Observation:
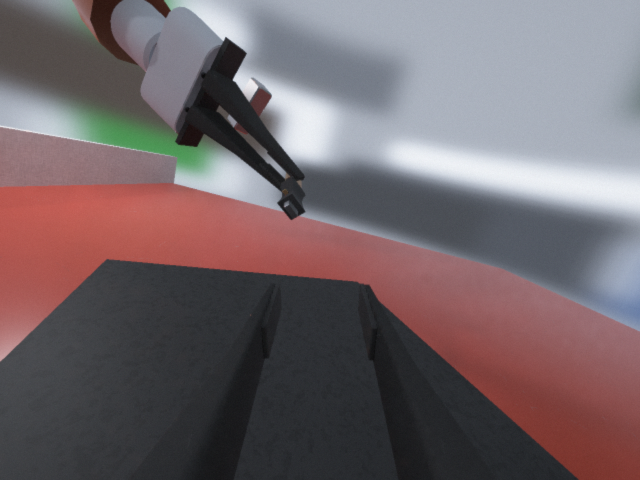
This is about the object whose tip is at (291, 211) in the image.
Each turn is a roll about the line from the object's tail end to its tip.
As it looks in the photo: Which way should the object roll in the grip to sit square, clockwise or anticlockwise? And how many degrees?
anticlockwise, 19°

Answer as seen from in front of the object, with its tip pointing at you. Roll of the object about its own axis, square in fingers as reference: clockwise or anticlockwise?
clockwise

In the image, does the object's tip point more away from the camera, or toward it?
toward

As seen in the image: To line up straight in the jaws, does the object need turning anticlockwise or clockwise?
anticlockwise

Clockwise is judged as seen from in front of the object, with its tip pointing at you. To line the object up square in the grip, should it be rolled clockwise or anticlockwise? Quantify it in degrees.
anticlockwise, 19°
